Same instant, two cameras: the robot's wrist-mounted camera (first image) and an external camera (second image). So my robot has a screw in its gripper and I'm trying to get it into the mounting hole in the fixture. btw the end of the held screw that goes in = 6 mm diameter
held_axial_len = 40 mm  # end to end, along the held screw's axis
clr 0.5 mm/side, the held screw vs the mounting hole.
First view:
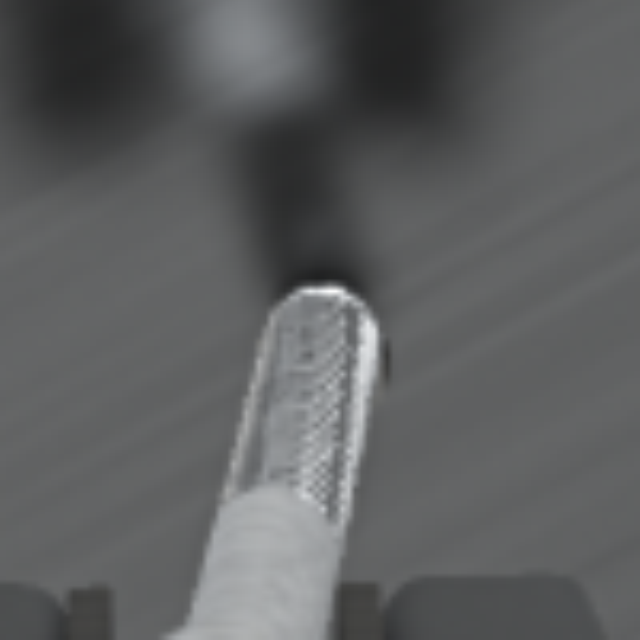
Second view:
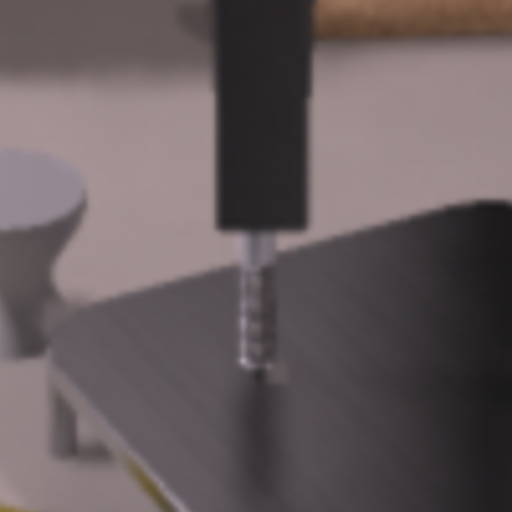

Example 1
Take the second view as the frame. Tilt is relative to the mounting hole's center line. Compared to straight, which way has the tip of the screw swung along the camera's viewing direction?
Away from the camera

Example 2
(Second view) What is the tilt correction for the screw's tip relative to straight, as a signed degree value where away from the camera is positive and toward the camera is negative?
-7.1°
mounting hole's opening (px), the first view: x=322, y=365
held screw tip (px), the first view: x=323, y=341
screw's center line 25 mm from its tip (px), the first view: x=264, y=596
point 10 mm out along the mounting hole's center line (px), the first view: x=327, y=460
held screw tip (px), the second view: x=258, y=357
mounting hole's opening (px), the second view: x=273, y=372
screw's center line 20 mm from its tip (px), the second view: x=257, y=262
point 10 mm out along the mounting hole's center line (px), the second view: x=274, y=321
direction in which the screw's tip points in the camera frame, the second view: [0.08, 0.78, 0.62]
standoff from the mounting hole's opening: 2.9 mm
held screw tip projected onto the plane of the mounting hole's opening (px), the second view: x=257, y=372
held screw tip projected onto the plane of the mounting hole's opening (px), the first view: x=322, y=315
